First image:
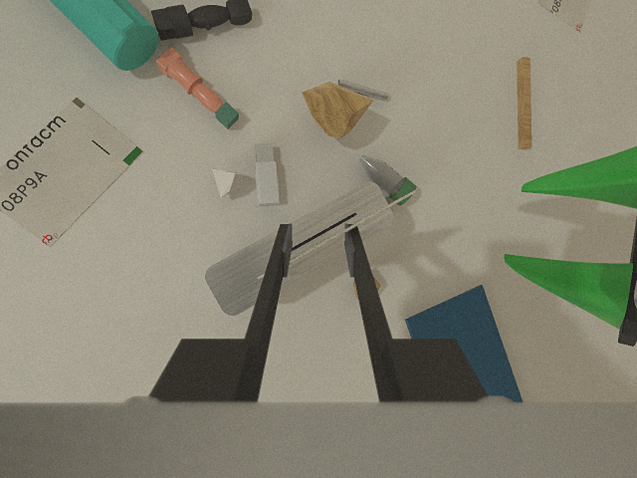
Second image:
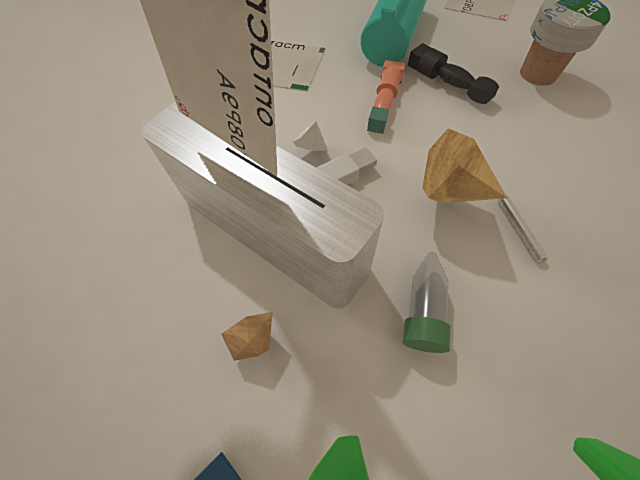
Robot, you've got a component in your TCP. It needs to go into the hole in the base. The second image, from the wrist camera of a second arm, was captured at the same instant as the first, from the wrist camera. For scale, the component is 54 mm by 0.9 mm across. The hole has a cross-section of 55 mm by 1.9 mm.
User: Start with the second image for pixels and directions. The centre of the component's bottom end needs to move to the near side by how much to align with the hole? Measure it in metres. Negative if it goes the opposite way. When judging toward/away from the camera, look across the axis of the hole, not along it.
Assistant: 0.0134
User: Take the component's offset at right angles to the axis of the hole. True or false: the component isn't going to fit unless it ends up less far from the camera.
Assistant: True
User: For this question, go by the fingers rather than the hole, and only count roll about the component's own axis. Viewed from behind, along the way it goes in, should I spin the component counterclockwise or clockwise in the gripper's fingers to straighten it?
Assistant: clockwise
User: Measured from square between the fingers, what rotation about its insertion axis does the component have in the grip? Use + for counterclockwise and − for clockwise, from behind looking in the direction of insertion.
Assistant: 30.7°
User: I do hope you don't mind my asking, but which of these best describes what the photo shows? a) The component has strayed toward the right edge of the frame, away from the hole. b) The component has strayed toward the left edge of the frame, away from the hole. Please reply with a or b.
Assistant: b
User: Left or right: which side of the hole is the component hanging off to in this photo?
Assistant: left
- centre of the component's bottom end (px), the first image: (299, 254)
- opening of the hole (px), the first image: (319, 234)
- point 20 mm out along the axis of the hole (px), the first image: (328, 231)
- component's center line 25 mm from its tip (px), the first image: (310, 248)
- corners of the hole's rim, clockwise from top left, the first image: (279, 254), (355, 212), (356, 215), (281, 257)
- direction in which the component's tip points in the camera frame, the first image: [-0.28, 0.16, 0.95]
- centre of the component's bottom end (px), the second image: (226, 142)
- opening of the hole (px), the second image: (272, 175)
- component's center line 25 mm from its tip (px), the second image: (214, 88)
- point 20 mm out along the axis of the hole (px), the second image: (263, 141)
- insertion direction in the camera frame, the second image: [0.03, 0.48, 0.88]
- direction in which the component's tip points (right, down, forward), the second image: [-0.08, 0.48, 0.87]
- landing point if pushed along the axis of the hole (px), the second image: (233, 161)
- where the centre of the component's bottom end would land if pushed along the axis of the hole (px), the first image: (295, 255)
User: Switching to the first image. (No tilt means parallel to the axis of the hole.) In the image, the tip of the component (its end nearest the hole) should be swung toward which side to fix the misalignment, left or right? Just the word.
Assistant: right
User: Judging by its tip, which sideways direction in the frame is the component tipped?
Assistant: Left
